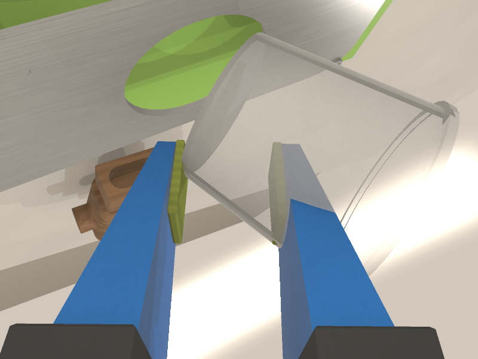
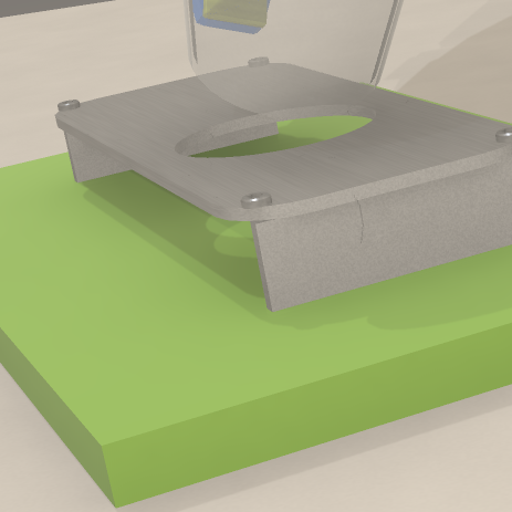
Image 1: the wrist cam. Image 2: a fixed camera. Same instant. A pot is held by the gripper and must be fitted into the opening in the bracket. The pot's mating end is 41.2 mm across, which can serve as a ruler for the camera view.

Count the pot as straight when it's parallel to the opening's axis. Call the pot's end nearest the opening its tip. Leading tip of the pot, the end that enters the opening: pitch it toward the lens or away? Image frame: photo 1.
Away

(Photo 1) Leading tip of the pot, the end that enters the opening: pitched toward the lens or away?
Toward the lens

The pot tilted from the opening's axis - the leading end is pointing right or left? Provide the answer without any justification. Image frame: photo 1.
left

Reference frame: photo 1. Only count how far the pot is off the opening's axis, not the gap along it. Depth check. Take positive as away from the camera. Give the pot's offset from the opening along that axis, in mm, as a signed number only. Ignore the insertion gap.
-5

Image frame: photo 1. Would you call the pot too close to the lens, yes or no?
Yes

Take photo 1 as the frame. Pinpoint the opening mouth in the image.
[198, 72]

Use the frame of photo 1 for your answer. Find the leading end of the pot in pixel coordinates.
[224, 107]

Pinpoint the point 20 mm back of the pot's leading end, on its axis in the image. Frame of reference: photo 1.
[290, 145]

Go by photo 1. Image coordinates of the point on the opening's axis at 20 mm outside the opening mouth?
[229, 131]

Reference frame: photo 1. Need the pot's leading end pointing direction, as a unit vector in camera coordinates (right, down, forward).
[-0.86, -0.51, 0.08]

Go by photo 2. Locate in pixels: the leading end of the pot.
[286, 54]

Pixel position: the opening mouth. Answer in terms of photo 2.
[275, 130]

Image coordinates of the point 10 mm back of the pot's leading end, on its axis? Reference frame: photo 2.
[290, 16]

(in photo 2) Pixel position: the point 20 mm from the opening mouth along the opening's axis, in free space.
[258, 36]

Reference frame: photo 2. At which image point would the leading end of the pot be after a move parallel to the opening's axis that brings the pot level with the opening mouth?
[299, 124]

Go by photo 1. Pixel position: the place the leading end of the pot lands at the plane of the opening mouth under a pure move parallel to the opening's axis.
[199, 60]

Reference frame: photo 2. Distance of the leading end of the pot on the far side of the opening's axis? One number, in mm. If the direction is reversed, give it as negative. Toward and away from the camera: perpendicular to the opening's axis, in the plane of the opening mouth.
2

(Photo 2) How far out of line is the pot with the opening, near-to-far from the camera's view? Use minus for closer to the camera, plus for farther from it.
+2 mm
